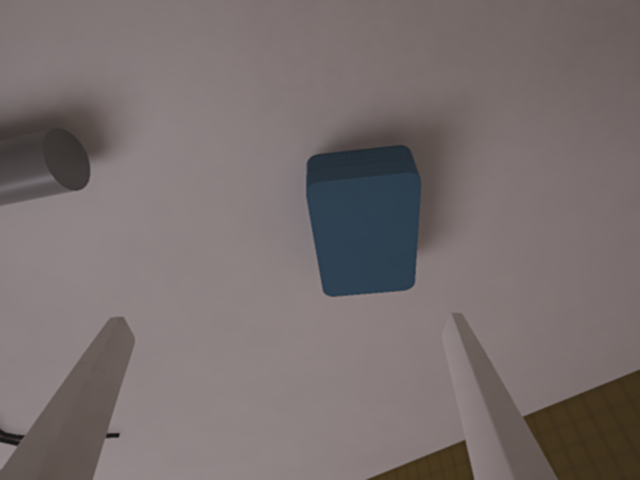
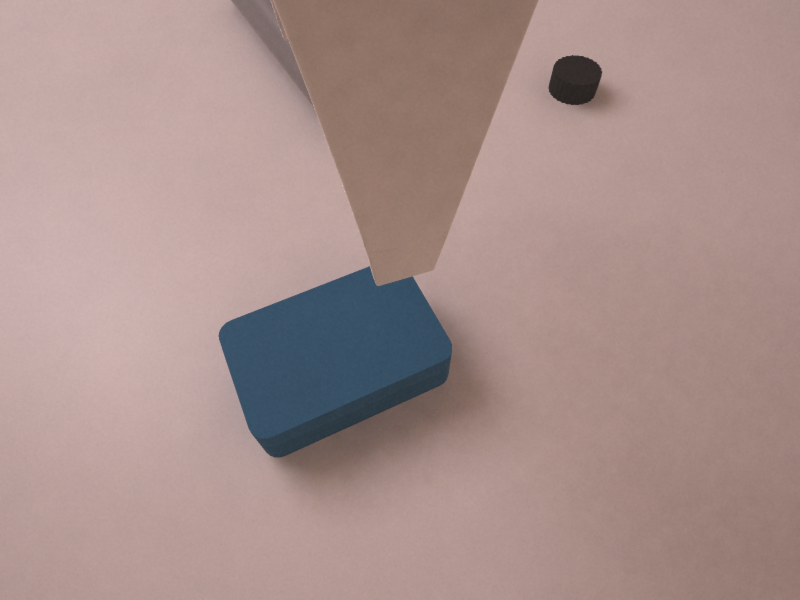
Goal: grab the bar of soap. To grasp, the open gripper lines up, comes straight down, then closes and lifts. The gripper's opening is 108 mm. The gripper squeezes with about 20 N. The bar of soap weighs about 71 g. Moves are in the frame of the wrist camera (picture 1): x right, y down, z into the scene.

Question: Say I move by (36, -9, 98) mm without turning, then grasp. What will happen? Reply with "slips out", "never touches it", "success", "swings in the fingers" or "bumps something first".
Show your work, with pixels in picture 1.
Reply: Open fingertips: (270, 276) and (454, 274)
Their height above the table: 8 mm
Way in: clear.
The fingers overlap it by 15 mm from their tips.
Width at the pads: 49 mm
Once gripped, the pads press on it about 5° from head-on.
Weight: about 71 g
Center of mass: (363, 228), 37 mm horizontally from the middle of where it's gripped
The pads can hold that.
Answer: success

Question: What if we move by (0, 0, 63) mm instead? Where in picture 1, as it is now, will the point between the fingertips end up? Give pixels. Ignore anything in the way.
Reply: (298, 298)

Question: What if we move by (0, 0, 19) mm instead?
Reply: (292, 315)

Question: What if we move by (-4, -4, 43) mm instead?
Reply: (286, 297)

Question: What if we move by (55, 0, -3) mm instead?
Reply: (451, 327)

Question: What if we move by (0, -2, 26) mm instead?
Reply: (293, 306)

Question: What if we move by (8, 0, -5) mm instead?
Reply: (311, 328)

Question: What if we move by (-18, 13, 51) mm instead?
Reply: (258, 329)
